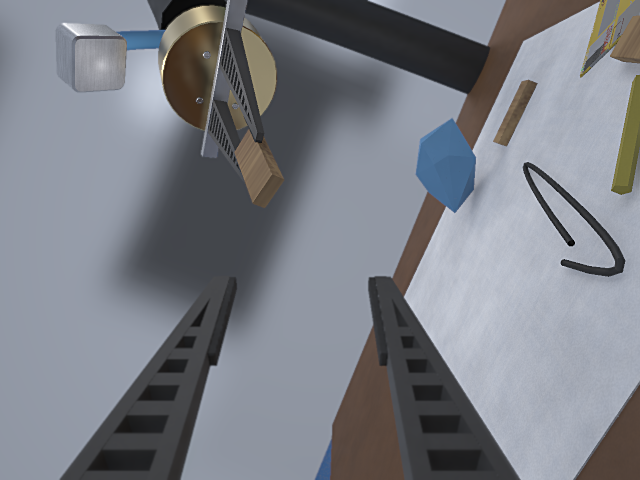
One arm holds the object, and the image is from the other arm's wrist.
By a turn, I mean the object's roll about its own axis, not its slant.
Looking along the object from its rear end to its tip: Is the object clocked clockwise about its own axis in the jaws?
No
